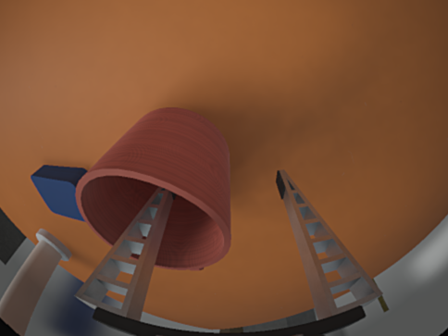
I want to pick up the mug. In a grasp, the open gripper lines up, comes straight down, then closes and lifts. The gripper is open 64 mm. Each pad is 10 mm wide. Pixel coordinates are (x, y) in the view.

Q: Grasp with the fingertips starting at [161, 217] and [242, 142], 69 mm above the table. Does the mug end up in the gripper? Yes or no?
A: Yes
